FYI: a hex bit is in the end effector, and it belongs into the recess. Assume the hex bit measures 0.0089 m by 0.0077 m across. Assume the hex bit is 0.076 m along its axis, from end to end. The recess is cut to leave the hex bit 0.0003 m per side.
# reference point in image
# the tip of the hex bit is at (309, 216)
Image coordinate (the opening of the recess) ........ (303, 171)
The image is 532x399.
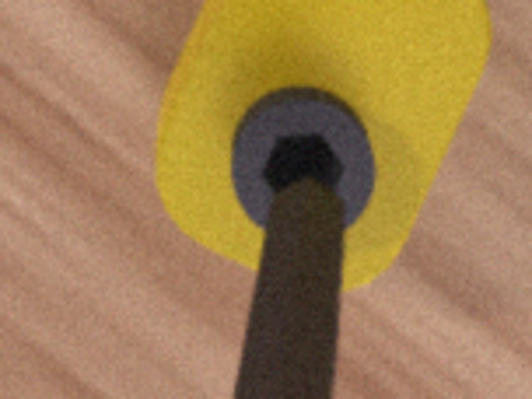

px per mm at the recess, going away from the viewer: 8.8
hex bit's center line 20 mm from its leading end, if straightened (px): (323, 316)
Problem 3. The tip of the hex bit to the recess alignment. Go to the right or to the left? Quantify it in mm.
0.1 mm right
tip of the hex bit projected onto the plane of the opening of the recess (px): (302, 171)
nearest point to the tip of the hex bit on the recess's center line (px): (309, 215)
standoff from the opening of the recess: 11.0 mm
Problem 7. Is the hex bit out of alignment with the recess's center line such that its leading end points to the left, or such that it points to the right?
right
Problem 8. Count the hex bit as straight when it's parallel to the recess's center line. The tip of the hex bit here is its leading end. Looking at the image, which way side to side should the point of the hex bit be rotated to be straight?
Left
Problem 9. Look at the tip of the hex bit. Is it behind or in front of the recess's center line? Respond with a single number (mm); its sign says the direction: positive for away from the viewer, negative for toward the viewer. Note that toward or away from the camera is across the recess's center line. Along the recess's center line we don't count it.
0.0
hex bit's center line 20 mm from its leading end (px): (296, 312)
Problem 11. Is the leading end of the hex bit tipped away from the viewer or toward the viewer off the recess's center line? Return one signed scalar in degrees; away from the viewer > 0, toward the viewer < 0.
2
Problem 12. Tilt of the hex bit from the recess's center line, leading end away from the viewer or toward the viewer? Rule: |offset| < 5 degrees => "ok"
ok
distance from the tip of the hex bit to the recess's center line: 0.1 mm
